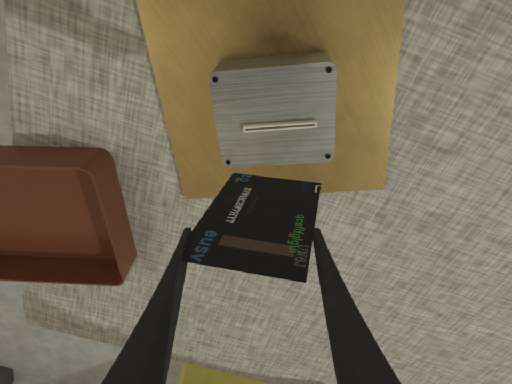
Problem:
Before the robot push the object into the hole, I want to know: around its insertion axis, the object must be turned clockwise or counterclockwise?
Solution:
Counterclockwise
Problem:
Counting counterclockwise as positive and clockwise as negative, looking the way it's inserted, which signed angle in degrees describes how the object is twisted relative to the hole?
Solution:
-6°
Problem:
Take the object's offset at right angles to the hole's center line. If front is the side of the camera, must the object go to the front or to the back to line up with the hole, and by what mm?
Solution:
To the front, 2.0 mm.
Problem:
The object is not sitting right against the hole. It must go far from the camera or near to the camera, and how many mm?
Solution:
Near to the camera, by 2.0 mm.
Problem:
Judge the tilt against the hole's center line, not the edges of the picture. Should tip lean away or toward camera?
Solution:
toward
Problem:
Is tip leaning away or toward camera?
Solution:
away
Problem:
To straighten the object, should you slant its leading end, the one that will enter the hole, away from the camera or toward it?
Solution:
toward
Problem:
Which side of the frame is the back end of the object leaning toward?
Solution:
Left
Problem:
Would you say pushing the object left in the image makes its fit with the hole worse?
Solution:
Yes
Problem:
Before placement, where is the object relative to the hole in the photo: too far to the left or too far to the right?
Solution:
It's too far to the left.
